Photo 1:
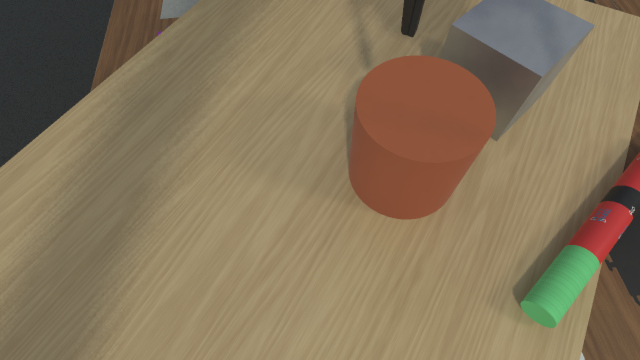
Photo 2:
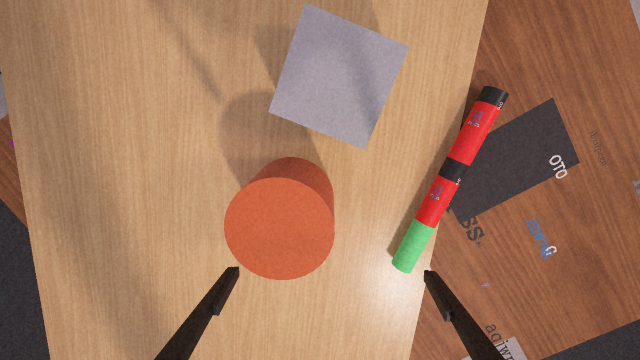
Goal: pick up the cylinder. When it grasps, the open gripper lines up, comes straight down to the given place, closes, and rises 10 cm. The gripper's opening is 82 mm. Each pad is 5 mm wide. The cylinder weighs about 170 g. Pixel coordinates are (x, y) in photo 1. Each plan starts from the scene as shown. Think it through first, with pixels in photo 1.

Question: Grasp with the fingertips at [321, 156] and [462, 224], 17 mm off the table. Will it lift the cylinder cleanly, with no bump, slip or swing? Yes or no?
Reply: Way in: clear.
The fingers overlap it by 43 mm from their tips.
They meet a corner or a slope.
That's too steep for friction to hold.
Answer: No

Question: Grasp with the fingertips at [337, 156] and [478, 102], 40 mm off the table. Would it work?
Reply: Way in: clear.
The fingers overlap it by 20 mm from their tips.
Width at the pads: 62 mm
Once gripped, the pads press on it head-on.
Weight: about 170 g
Center of mass: [411, 142], 2 mm horizontally from the middle of where it's gripped
The pads can hold that.
Answer: Yes

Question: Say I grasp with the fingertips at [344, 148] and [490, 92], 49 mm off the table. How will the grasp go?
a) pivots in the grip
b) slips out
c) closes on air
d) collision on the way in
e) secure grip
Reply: Way in: clear.
The fingers overlap it by 11 mm from their tips.
Width at the pads: 62 mm
Once gripped, the pads press on it head-on.
Weight: about 170 g
Center of mass: [411, 142], 0 mm horizontally from the middle of where it's gripped
The pads can hold that.
Answer: e

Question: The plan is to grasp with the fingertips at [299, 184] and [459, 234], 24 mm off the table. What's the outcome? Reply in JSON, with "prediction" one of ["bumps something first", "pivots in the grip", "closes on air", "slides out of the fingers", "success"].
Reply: Way in: clear.
Between the pads: nothing. They close 6 mm to the side of it.
Answer: {"prediction": "closes on air"}

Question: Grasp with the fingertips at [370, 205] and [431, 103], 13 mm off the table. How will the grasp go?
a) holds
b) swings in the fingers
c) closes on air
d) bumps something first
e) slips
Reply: Way in: clear.
The fingers overlap it by 47 mm from their tips.
Width at the pads: 62 mm
Once gripped, the pads press on it head-on.
Weight: about 170 g
Center of mass: [411, 142], 3 mm horizontally from the middle of where it's gripped
The pads can hold that.
Answer: a

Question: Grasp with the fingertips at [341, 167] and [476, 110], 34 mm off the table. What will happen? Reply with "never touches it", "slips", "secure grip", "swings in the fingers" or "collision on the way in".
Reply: Way in: clear.
The fingers overlap it by 26 mm from their tips.
Width at the pads: 62 mm
Once gripped, the pads press on it head-on.
Weight: about 170 g
Center of mass: [411, 142], 1 mm horizontally from the middle of where it's gripped
The pads can hold that.
Answer: secure grip

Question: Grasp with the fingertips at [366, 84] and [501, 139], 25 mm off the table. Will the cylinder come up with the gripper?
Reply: Way in: clear.
The fingers overlap it by 35 mm from their tips.
They meet a corner or a slope.
That's too steep for friction to hold.
Answer: No

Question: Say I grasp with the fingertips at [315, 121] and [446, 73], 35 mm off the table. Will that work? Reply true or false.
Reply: Way in: clear.
The fingers overlap it by 25 mm from their tips.
They only catch its edge, so the first finger pushes it aside.
Answer: false
